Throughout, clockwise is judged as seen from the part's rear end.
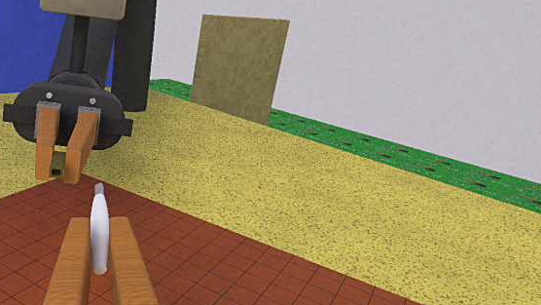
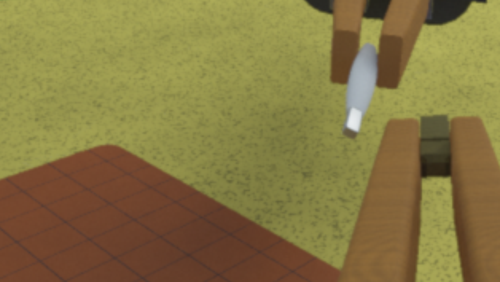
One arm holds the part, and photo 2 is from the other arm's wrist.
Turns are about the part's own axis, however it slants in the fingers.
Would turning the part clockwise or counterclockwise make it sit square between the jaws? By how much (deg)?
clockwise, 23 degrees
